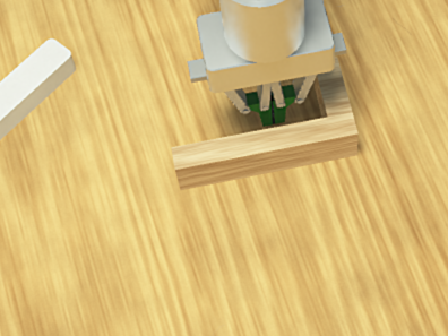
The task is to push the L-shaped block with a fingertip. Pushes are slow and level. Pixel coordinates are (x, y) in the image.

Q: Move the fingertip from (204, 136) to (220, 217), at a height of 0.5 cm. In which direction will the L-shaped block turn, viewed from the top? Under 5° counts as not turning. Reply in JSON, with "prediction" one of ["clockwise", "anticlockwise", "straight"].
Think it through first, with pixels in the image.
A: In the image, it goes mostly down.
The center of mass is at (284, 136). Projected to the push's height, it's at (284, 144).
The push's line passes left of the center of mass.
Pushing down, left of the center of mass, turns it counterclockwise.
Answer: {"prediction": "anticlockwise"}
